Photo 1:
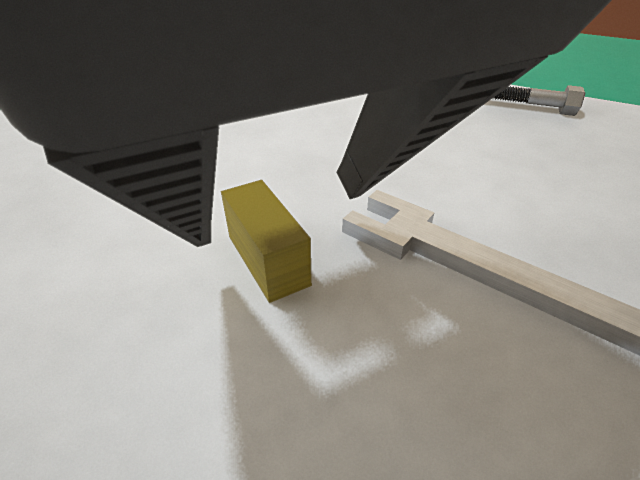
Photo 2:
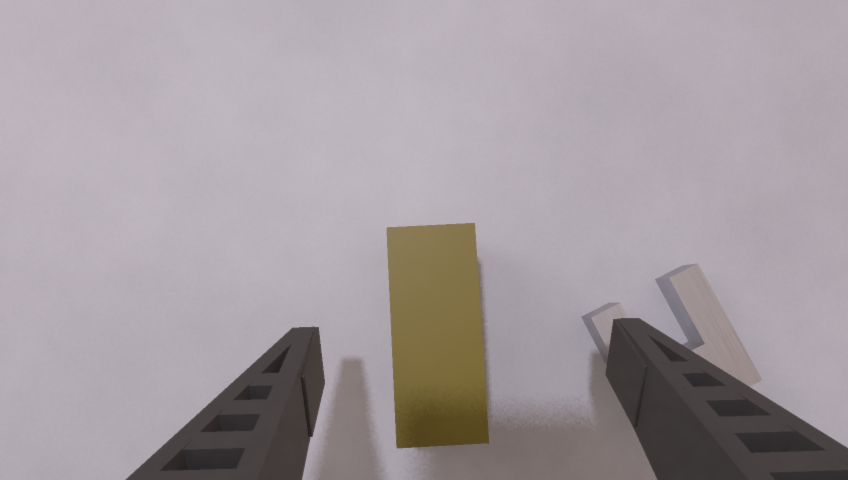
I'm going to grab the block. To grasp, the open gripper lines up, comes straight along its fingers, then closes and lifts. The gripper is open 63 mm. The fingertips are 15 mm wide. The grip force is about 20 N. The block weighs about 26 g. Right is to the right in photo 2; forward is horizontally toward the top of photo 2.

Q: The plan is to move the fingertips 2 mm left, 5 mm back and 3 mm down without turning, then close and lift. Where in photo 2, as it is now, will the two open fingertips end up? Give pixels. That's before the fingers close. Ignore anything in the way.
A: [313, 374] and [593, 366]

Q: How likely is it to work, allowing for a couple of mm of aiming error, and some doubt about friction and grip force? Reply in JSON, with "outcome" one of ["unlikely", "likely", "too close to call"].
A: {"outcome": "too close to call"}

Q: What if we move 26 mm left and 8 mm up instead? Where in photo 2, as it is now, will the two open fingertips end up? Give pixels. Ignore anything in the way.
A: [186, 359] and [496, 350]
